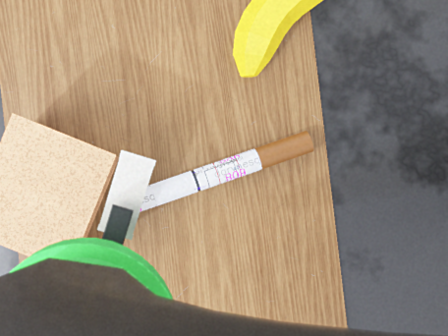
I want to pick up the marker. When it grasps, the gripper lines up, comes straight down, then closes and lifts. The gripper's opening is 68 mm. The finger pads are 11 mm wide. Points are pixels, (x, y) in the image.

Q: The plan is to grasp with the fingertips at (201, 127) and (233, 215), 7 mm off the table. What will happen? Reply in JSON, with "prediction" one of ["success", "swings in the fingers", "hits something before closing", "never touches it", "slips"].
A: {"prediction": "success"}
